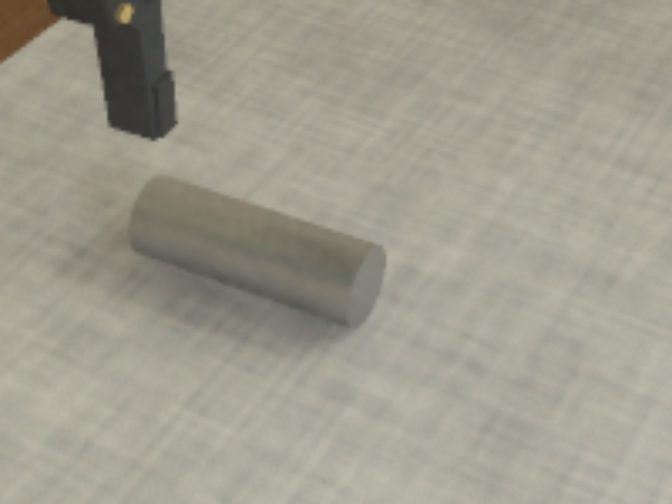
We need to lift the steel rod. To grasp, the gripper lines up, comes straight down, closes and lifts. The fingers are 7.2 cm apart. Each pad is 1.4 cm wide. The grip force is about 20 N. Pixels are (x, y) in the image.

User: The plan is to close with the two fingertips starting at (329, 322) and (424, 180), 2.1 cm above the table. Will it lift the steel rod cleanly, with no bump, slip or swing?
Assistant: No.
